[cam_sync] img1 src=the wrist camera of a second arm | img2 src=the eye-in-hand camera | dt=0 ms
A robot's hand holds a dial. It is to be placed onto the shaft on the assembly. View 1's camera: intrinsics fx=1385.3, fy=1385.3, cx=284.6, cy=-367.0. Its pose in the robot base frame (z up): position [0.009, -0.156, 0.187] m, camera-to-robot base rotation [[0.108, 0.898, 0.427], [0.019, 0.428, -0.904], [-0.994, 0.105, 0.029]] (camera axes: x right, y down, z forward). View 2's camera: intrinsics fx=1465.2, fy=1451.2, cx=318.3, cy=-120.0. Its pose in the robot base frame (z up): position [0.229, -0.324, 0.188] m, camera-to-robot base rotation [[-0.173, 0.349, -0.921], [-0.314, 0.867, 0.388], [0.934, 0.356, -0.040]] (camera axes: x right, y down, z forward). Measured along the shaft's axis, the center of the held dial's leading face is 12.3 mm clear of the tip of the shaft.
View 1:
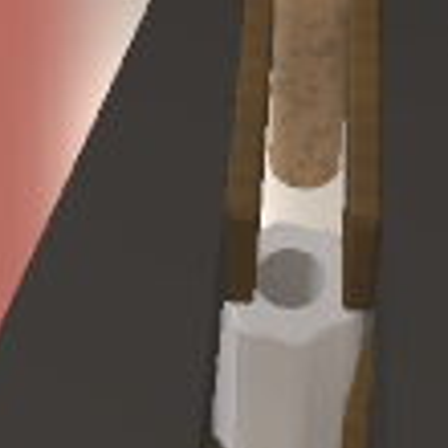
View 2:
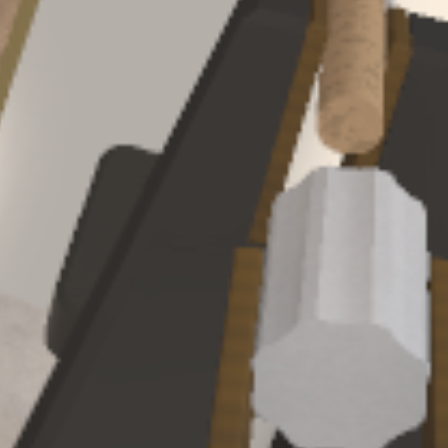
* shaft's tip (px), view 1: (304, 161)
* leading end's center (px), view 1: (290, 278)
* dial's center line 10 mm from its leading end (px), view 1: (287, 353)
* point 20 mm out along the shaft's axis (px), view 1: (297, 312)
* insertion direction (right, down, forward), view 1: [0.03, -0.90, -0.43]
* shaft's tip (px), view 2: (349, 125)
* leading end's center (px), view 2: (348, 226)
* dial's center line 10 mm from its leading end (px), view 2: (343, 303)
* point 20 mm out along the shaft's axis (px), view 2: (344, 256)
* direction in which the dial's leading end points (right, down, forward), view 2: [0.05, -0.42, 0.90]
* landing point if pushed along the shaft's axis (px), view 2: (351, 149)
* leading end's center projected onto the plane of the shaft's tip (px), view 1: (294, 182)
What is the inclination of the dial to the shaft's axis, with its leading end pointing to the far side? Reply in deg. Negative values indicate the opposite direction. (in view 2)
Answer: -1.9
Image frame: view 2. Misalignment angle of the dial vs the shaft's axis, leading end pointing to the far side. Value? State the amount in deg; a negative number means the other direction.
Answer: -1.9
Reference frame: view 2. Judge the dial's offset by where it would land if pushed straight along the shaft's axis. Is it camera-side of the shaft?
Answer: No.
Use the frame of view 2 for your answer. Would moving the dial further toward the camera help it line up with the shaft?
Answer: Yes
